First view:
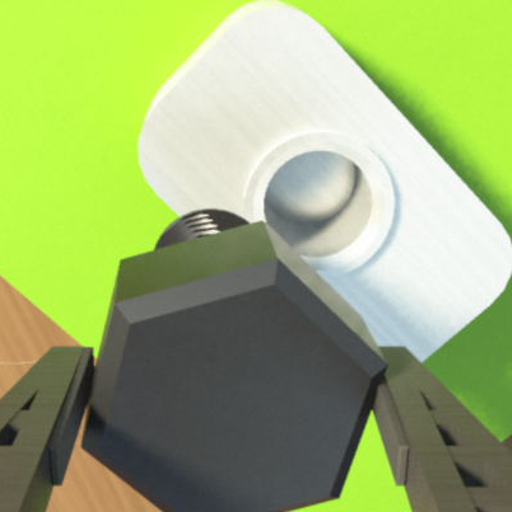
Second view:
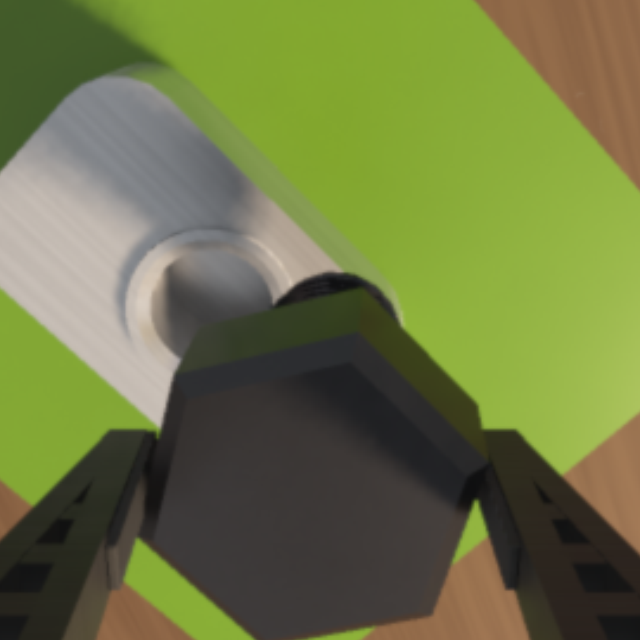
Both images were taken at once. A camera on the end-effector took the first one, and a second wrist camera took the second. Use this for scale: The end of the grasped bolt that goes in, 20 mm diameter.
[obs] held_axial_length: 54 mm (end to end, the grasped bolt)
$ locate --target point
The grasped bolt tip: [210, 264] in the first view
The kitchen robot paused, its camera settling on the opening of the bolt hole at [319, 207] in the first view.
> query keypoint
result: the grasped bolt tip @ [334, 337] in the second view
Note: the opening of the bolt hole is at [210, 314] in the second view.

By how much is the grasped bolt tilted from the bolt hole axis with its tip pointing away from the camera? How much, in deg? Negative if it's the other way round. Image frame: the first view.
-1
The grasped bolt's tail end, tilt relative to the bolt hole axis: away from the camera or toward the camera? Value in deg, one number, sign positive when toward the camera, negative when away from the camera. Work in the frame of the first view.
-1
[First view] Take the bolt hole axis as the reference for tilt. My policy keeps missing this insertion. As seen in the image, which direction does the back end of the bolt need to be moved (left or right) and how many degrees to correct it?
Left, 3 degrees
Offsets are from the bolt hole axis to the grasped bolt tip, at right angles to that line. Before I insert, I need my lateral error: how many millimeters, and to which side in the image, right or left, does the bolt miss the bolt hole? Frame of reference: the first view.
20 mm, left
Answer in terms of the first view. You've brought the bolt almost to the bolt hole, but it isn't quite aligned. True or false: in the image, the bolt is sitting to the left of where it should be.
True
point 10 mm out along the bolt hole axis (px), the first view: [324, 222]
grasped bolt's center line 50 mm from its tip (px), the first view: [232, 398]
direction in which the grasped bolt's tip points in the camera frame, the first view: [-0.07, -0.40, 0.92]
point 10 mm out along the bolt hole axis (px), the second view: [204, 332]
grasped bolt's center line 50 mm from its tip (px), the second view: [309, 491]
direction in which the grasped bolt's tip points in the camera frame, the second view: [0.07, -0.39, 0.92]
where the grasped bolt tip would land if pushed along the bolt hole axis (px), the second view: [333, 293]
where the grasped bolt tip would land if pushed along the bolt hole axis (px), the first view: [210, 226]
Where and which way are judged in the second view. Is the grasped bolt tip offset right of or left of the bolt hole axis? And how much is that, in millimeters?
right, 19 mm
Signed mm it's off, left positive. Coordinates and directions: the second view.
-19 mm
